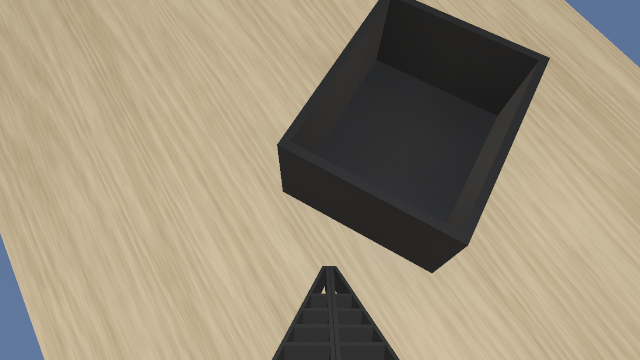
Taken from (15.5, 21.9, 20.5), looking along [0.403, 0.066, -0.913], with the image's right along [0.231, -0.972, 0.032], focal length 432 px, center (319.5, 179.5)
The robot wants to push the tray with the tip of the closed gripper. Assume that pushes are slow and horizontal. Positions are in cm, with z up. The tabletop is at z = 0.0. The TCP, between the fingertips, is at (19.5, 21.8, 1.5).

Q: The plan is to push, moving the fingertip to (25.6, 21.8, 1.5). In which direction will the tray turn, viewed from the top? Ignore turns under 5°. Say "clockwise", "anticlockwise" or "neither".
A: clockwise

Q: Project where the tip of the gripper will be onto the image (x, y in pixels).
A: (356, 155)

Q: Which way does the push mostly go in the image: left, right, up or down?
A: up

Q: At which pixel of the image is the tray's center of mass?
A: (406, 134)

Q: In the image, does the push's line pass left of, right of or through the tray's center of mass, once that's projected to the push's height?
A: Left of it

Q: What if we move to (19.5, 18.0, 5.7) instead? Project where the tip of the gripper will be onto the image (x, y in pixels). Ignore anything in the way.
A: (441, 276)

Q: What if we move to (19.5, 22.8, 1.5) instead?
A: (307, 270)

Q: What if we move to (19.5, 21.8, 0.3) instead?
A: (327, 280)

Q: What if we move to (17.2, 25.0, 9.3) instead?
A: (203, 271)
